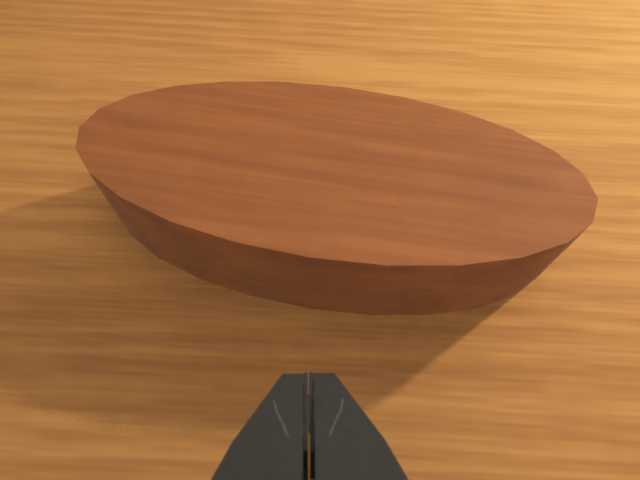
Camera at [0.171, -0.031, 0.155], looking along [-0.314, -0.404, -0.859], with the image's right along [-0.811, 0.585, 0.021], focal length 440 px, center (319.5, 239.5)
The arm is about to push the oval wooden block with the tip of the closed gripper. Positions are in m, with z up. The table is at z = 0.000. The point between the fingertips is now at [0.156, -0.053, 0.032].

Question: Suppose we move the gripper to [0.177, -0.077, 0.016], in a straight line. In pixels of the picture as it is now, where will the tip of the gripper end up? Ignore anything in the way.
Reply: [206, 373]

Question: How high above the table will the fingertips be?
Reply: 0.016 m

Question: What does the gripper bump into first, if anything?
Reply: Nothing
